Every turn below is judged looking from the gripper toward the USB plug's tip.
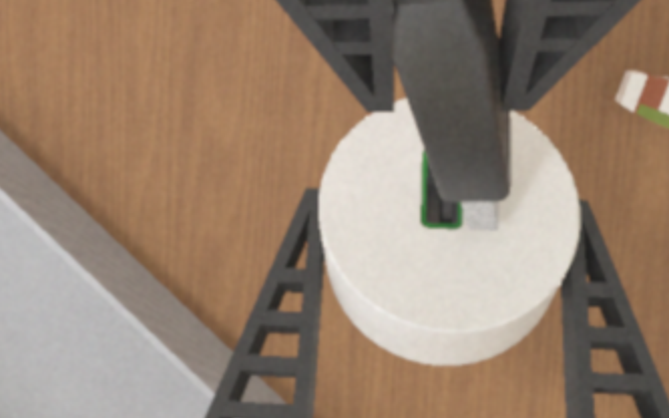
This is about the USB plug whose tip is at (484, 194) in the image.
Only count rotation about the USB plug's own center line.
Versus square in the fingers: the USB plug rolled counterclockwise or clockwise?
Clockwise
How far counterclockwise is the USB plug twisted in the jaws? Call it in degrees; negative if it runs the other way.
-6
